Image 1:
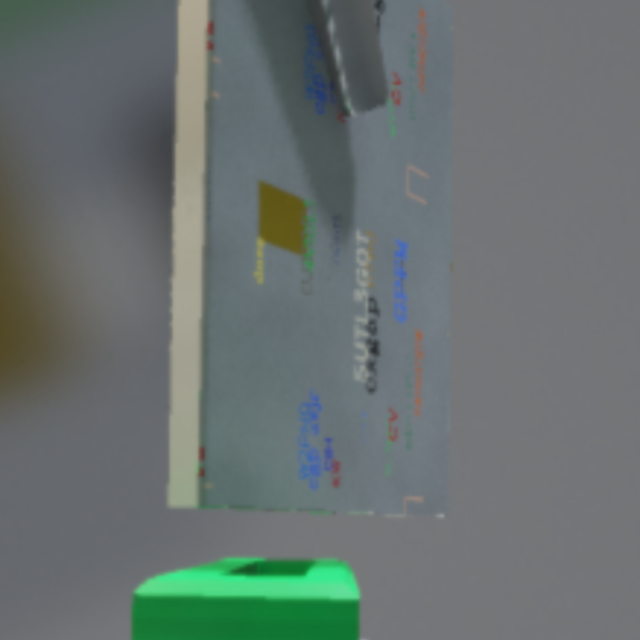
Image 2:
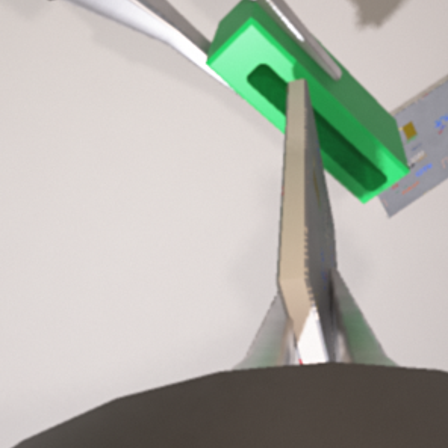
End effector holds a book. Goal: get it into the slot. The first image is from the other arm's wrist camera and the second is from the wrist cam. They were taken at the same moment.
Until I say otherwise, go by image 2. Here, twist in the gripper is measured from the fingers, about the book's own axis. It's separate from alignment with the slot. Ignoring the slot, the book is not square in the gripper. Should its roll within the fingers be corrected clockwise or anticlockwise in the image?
Clockwise
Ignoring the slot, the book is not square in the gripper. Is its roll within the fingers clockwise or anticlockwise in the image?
Anticlockwise
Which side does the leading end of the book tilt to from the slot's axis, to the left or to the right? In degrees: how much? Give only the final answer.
0°
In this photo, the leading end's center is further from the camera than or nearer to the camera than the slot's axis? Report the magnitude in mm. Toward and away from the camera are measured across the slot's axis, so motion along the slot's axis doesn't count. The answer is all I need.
Further, 8.2 mm
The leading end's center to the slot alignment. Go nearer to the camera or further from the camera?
Nearer
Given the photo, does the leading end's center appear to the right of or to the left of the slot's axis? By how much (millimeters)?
Left, 3.9 mm
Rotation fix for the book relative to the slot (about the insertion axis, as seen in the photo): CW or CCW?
CCW
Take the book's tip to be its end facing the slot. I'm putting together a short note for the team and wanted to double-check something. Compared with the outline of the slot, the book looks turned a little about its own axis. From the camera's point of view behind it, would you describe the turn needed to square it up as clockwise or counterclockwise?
Counterclockwise
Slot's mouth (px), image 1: (277, 566)
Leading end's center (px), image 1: (328, 512)
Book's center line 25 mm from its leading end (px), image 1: (330, 367)
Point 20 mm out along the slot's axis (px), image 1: (279, 447)
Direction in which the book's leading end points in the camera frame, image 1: [-0.02, 1.00, -0.05]
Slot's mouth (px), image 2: (321, 132)
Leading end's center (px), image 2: (313, 161)
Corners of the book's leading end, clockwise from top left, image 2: (286, 81), (306, 78), (334, 227), (318, 229)
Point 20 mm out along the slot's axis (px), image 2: (322, 158)
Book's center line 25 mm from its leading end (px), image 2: (314, 198)
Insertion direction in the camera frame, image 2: [0.00, -0.58, 0.81]
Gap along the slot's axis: 9.3 mm
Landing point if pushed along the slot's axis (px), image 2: (312, 149)
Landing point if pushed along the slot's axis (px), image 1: (327, 566)
